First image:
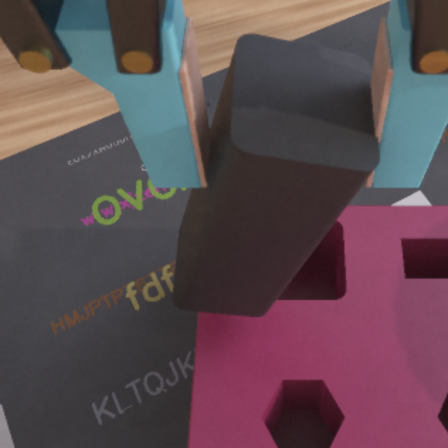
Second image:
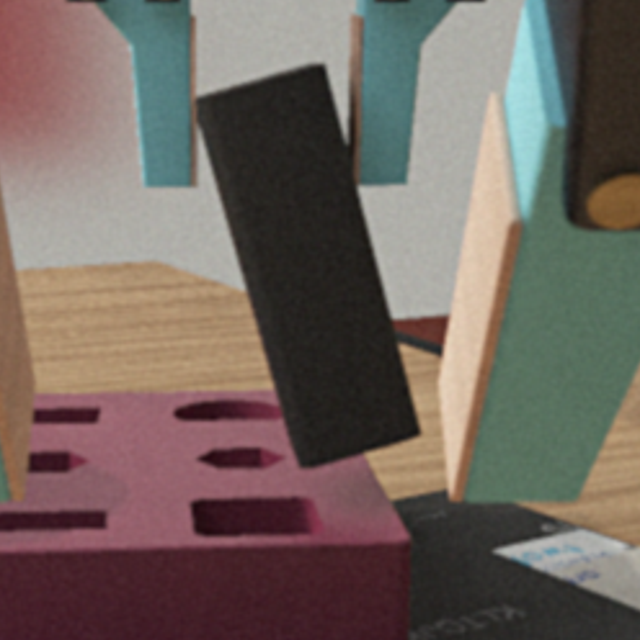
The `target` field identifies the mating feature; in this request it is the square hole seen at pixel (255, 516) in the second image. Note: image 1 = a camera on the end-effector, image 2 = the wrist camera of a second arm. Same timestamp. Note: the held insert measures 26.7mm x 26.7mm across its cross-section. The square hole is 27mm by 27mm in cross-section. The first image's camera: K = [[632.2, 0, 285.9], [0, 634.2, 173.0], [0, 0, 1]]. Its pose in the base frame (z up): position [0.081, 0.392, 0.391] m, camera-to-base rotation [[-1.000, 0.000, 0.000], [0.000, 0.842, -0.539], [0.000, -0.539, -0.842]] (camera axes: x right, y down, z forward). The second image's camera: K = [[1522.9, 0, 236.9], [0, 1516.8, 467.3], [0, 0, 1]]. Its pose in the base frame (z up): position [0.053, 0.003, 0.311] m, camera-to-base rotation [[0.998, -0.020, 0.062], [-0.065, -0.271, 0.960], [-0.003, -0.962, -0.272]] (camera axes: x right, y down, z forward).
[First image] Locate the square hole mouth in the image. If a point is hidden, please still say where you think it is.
[301, 258]

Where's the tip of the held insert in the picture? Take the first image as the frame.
[223, 267]

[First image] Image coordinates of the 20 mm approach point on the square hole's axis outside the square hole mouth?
[302, 227]

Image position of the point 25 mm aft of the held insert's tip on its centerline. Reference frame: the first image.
[242, 228]

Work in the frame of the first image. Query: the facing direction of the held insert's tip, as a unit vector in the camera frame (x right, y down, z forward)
[-0.27, 0.51, 0.82]

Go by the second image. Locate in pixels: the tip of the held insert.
[354, 439]

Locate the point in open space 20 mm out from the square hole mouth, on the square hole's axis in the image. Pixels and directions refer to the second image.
[255, 424]

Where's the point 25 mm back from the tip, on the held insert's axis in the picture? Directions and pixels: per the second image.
[324, 329]

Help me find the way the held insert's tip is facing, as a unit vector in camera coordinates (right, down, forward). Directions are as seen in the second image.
[0.27, 0.92, 0.26]

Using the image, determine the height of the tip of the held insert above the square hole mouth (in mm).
14.0

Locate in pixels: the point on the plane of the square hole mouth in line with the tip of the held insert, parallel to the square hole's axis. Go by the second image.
[353, 500]

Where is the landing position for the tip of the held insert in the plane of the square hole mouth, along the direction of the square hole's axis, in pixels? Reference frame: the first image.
[227, 287]

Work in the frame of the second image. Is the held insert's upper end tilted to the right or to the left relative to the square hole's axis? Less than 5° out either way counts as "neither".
Left

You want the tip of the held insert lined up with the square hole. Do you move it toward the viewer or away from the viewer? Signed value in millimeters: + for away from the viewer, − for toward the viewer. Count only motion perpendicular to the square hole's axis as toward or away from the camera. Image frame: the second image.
-11.8

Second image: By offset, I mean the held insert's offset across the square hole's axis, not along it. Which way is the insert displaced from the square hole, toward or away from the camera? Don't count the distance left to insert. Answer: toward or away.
away

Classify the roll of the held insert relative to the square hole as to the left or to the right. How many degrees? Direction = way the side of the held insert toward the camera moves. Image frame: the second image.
0.0°

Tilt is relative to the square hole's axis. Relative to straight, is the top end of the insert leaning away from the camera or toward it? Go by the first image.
It leans 2.2 degrees toward the camera.

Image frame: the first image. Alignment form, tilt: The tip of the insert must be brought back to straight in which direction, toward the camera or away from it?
The tip must be brought back 2.2° toward the camera.

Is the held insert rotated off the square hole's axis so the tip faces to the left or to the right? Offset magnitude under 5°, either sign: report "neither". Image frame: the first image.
Left

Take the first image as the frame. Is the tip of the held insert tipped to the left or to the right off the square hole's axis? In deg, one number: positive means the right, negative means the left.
-15.6
